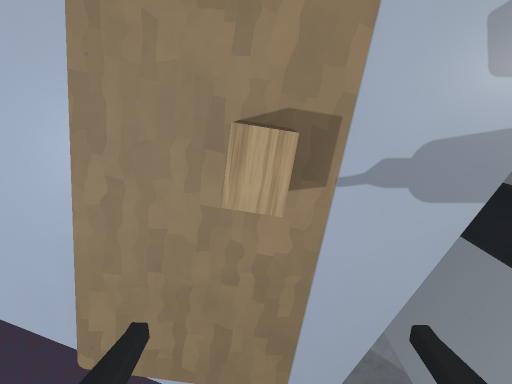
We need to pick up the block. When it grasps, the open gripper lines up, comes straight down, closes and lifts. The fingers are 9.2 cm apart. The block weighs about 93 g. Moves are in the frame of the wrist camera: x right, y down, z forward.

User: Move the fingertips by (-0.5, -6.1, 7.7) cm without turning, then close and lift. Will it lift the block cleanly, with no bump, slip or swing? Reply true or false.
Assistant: false

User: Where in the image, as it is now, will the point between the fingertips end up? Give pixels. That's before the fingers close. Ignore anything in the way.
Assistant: (260, 173)

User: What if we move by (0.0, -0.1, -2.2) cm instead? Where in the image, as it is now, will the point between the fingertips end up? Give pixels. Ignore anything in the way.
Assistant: (285, 369)
